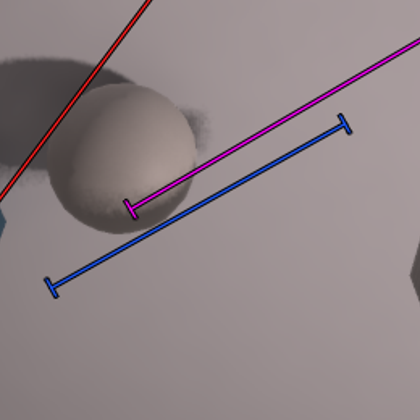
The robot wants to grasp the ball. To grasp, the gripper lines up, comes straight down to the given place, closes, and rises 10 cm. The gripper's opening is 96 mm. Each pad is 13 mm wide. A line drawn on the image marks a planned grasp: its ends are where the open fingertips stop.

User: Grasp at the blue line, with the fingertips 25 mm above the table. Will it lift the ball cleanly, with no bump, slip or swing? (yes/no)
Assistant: no
